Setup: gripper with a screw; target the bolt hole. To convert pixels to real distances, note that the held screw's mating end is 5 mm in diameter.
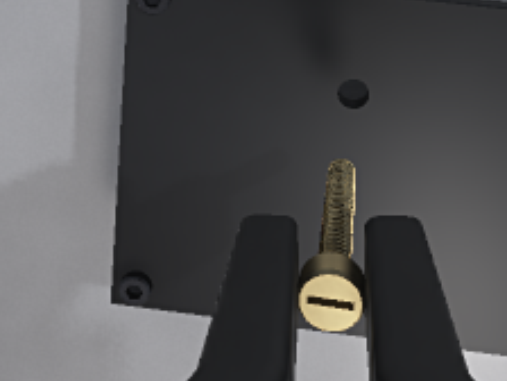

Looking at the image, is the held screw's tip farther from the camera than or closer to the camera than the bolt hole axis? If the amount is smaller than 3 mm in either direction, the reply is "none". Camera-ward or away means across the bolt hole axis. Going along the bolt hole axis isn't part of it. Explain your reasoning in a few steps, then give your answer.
Tip at [341, 170], bolt hole at [353, 94]
Gap along the axis ≈ 15.1 mm
Pushed straight in, it lands at [342, 126]
Its miss has a component of 32.7 px farther from the camera
Scale that way ≈ 4.75 px/mm
Offset = 32.7 / 4.75 = 6.9 mm
So: Farther
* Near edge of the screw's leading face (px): [342, 157]
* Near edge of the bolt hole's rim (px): [353, 79]
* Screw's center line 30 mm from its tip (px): [331, 295]
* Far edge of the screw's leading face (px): [341, 182]
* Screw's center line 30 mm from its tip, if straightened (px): [339, 296]
